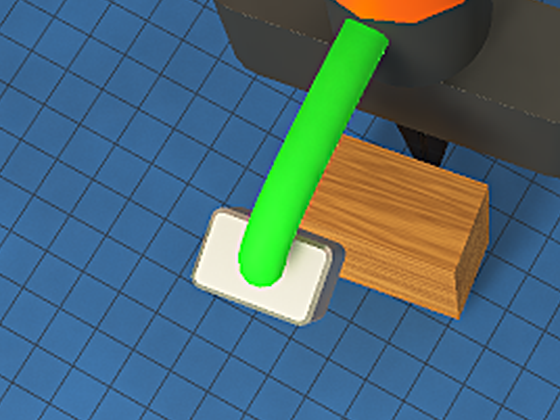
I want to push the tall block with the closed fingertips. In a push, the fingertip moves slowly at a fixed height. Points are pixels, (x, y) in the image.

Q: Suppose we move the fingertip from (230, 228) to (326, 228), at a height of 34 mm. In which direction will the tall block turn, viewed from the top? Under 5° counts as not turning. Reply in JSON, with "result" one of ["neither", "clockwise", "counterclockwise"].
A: {"result": "neither"}
